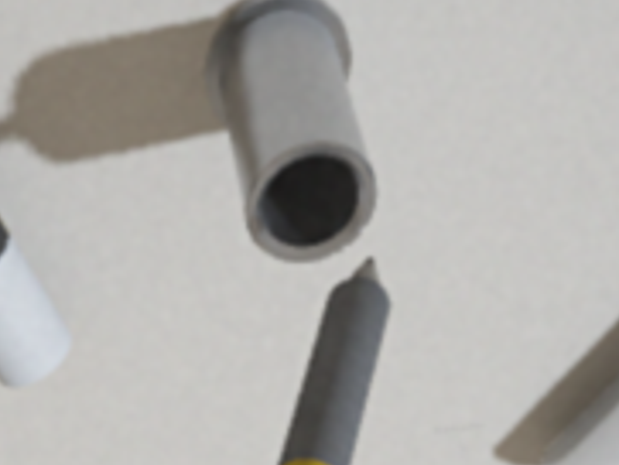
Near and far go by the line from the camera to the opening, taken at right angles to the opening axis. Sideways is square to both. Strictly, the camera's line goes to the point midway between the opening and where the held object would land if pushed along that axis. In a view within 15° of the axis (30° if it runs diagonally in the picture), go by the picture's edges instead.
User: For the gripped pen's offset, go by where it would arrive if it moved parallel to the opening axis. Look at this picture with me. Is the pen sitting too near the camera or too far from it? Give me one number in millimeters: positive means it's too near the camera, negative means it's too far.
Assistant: -2.6 mm
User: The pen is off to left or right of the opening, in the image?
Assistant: Right
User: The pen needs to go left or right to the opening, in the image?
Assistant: Left
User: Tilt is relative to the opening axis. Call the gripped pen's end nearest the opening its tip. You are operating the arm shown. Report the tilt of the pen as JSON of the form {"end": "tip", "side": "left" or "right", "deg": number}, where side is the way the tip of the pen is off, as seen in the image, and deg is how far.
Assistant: {"end": "tip", "side": "right", "deg": 17}
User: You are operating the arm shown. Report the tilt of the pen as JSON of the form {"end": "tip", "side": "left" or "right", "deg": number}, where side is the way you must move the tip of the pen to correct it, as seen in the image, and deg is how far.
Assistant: {"end": "tip", "side": "left", "deg": 17}
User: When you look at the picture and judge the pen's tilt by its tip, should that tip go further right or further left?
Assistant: The tip should go further left.
